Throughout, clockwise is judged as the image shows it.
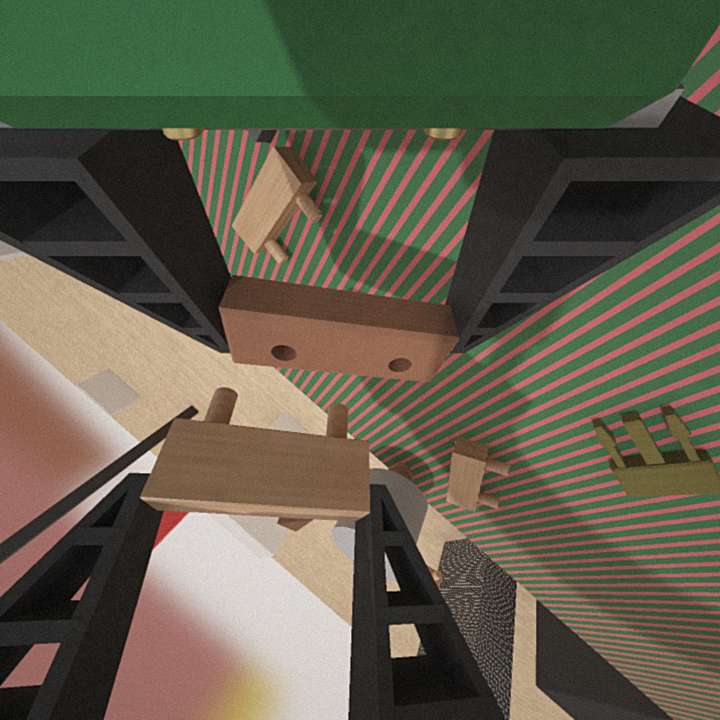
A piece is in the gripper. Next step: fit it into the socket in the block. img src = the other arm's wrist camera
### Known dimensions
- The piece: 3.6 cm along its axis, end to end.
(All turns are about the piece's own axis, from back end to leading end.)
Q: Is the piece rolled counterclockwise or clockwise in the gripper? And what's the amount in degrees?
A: 2.0 degrees clockwise
